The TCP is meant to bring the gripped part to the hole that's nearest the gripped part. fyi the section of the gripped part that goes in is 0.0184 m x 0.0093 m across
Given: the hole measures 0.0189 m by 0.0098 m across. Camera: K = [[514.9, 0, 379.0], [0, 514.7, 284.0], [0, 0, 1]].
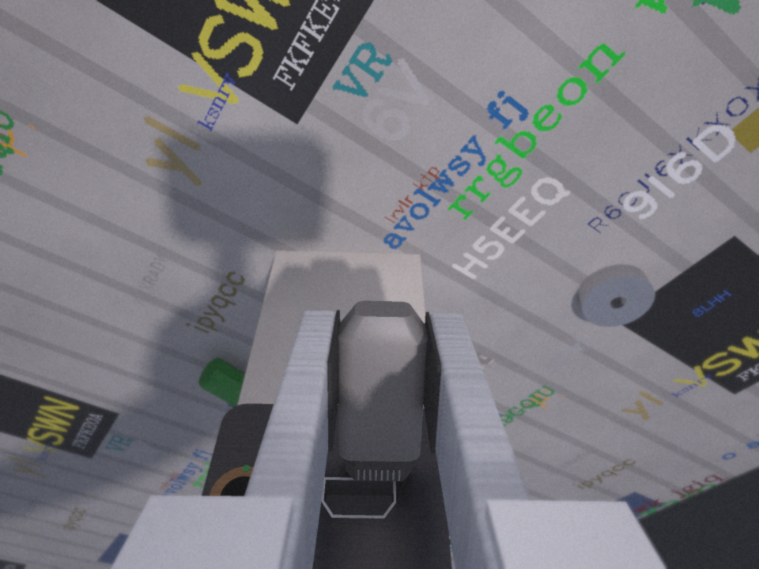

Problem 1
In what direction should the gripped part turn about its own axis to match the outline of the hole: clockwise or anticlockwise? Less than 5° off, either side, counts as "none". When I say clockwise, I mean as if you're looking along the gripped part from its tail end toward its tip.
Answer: none

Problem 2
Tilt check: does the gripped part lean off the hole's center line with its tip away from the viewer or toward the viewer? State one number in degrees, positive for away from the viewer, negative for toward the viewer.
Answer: -20.3

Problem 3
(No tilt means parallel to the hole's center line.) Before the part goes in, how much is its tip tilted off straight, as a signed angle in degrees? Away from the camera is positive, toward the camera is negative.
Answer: -20.3°

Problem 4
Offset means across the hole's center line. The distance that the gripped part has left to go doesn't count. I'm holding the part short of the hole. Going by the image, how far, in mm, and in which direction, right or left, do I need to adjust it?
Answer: 5.2 mm, left

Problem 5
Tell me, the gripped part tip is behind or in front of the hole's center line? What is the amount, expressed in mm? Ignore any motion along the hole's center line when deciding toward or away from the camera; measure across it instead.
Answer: behind, 7.3 mm

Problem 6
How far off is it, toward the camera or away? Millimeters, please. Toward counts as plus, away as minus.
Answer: -7.3 mm
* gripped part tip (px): [378, 469]
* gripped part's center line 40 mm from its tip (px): [382, 342]
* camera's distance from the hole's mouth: 15.2 cm
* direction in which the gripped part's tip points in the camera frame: [-0.02, 0.93, 0.36]
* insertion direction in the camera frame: [-0.03, 0.75, 0.66]
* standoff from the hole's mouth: 1.7 mm
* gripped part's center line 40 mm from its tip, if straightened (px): [383, 380]
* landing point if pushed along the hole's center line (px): [378, 472]
